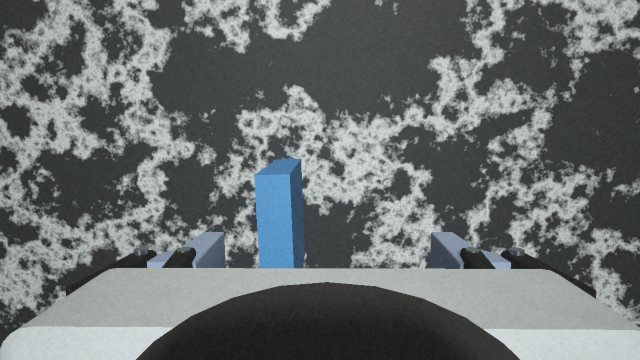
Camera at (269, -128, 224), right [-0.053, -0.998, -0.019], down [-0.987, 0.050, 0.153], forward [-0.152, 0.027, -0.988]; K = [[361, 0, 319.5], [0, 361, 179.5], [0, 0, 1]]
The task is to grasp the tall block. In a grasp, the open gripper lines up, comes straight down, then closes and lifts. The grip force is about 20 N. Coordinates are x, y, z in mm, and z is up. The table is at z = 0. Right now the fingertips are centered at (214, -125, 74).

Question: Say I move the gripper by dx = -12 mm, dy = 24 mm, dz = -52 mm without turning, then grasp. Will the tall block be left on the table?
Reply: No

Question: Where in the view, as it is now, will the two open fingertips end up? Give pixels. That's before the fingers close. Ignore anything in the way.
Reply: (210, 243) and (363, 243)

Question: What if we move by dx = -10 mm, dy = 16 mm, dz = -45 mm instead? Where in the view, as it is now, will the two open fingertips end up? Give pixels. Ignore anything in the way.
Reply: (220, 241) and (377, 242)

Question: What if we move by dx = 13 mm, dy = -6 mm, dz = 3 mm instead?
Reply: (234, 224) and (446, 224)

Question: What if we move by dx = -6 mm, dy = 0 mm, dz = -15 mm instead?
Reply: (234, 254) and (421, 254)

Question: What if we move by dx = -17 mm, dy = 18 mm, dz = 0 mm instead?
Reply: (189, 289) and (390, 290)

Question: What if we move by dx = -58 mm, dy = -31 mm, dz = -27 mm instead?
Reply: (306, 336) and (474, 337)

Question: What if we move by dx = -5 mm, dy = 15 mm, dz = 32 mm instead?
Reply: (160, 298) and (414, 299)

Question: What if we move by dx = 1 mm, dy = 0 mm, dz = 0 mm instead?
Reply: (224, 250) and (430, 251)

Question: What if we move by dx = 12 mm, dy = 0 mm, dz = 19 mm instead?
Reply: (208, 239) and (444, 239)
